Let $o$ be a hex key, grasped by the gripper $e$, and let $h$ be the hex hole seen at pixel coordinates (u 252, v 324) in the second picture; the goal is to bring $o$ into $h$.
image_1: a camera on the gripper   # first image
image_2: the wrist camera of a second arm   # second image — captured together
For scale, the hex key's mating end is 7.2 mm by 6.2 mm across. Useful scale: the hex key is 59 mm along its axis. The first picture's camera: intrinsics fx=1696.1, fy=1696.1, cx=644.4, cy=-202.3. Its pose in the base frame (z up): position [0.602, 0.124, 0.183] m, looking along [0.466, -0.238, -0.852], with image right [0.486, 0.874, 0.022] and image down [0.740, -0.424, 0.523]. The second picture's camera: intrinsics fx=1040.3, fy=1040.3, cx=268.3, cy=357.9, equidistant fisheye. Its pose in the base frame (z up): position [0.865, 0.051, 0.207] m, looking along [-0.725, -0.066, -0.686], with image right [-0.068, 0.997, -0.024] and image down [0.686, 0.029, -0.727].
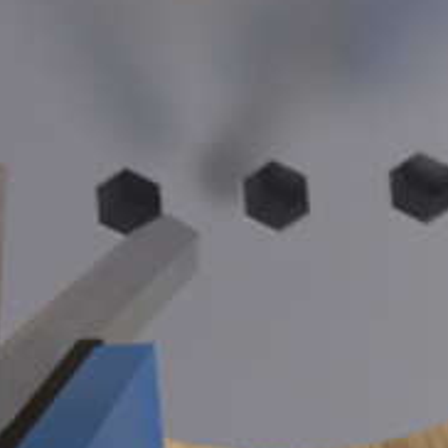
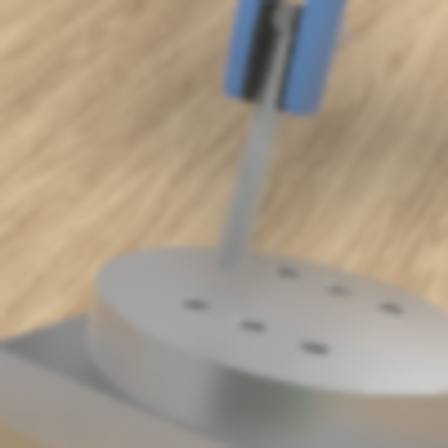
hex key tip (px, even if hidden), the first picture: (167, 249)
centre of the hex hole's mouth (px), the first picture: (274, 197)
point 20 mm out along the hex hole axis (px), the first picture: (225, 269)
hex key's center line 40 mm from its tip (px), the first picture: (18, 392)
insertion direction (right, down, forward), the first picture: [0.00, -0.09, 1.00]
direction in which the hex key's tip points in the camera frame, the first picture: [-0.01, 0.01, 1.00]
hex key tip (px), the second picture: (228, 268)
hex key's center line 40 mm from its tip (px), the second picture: (276, 90)
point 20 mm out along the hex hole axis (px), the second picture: (270, 237)
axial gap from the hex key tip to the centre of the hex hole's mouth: 10.8 mm
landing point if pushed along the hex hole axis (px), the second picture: (219, 314)
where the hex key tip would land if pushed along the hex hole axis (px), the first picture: (197, 211)
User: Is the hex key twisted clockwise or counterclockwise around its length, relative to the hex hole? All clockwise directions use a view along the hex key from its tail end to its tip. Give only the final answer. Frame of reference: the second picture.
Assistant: clockwise
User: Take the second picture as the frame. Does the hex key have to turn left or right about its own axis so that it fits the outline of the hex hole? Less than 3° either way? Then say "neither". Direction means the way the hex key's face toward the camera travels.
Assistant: right
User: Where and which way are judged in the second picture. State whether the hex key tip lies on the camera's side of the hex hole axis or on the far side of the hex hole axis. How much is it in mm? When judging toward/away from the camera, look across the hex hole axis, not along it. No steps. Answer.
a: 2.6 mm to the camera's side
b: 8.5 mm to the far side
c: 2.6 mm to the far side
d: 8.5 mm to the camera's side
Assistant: c
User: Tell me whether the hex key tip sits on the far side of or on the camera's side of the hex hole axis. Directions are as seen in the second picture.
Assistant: far side
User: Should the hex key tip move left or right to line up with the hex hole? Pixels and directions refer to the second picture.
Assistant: right
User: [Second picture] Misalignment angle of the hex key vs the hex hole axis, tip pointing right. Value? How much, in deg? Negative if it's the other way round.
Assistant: -4
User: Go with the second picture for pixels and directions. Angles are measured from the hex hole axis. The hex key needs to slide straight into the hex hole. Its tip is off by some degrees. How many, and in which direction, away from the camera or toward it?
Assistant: 5 degrees, toward the camera.
